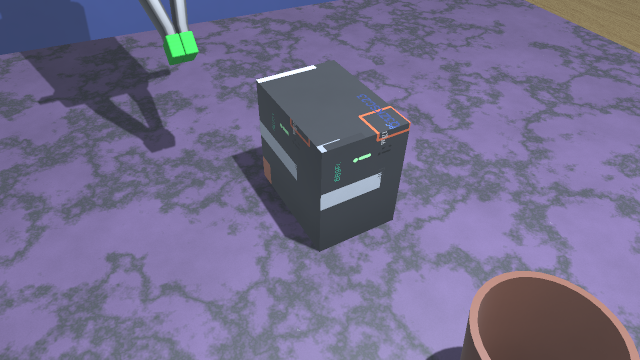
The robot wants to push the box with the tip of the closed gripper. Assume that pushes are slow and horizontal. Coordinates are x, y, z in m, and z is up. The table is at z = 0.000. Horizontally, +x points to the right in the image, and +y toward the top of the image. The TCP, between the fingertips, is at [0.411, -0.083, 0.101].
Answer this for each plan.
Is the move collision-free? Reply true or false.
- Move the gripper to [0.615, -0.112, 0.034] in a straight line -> false
